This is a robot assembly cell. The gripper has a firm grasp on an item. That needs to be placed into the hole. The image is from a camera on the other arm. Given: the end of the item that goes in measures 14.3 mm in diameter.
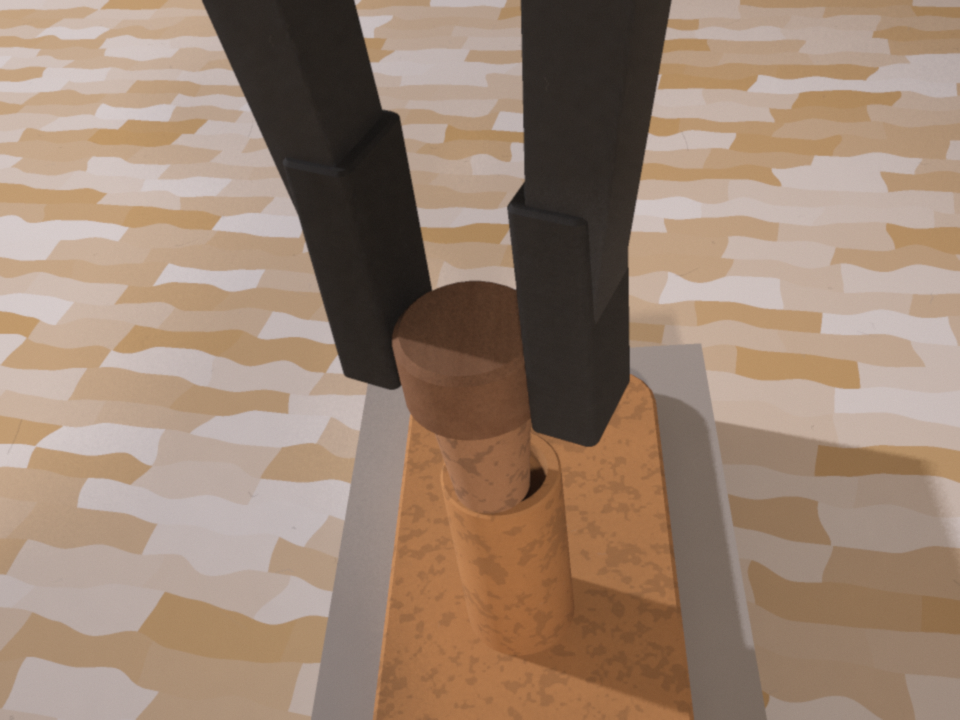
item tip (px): (492, 482)
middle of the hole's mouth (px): (500, 470)
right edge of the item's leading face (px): (529, 477)
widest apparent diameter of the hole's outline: 95 px
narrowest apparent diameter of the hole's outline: 70 px
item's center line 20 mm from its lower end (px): (477, 393)
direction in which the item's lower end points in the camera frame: [0.11, 0.70, 0.71]
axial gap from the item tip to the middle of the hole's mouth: 0.5 mm
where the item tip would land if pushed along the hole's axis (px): (492, 484)
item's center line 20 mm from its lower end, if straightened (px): (476, 387)
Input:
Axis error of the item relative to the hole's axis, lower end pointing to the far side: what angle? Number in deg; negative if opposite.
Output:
+3.3
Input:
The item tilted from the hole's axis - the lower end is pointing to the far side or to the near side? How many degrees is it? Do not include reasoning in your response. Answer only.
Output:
far side, 3.3°
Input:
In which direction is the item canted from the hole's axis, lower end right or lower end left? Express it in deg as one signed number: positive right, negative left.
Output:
0.0
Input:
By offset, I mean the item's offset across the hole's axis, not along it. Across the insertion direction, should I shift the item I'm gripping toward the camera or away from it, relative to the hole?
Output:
I should shift it away from the camera.
